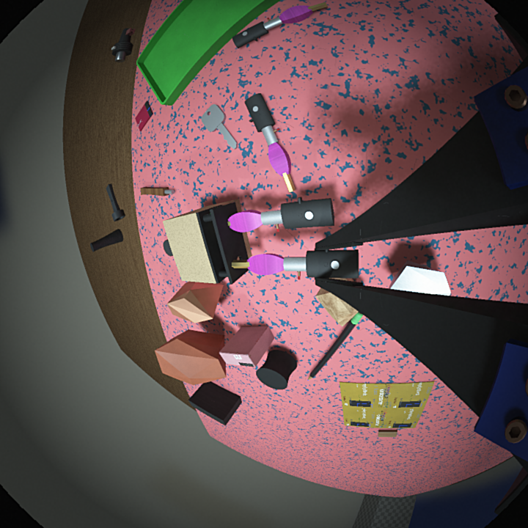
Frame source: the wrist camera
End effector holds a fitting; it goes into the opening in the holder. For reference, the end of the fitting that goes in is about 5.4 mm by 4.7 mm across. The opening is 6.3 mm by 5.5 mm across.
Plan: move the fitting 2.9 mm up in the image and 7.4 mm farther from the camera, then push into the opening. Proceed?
No. Turn the fitting 18° counterclockwise, as seen from its rear end. Then make that move, and push it straight in.
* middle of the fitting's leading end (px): (233, 264)
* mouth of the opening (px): (239, 259)
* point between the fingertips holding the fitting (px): (318, 263)
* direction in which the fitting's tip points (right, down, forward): [-0.87, 0.00, 0.49]
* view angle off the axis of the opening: 54°
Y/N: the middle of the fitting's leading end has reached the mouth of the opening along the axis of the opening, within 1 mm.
yes
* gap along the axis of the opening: 0.2 mm
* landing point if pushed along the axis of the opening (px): (233, 264)
